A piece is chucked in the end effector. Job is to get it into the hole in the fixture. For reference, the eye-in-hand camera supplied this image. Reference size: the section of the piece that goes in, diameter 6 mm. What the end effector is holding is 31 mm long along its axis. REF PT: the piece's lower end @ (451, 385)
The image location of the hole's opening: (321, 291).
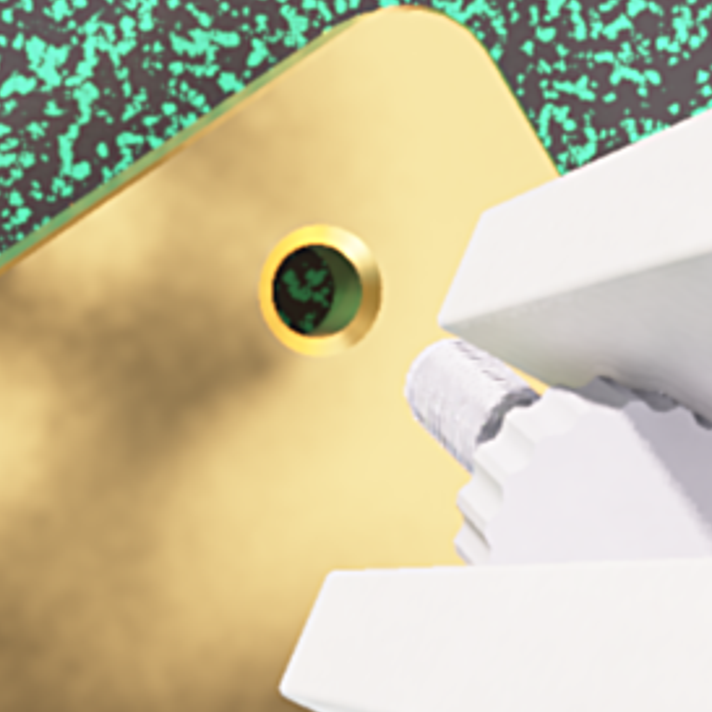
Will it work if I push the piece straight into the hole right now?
No. Tilt the piece's rear end 12 deg toward the top of the picture and 3 deg to the far side, pivoting on its tip. Move the piece 5.1 mm toward the top of the picture and 2.4 mm to the near side. Then push it straight in.
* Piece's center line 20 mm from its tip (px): (555, 481)
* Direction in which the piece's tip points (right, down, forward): [-0.25, -0.33, 0.91]
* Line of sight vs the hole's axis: 17 deg
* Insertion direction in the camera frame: [-0.33, -0.14, 0.94]
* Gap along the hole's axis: 19.7 mm
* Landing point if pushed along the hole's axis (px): (349, 371)
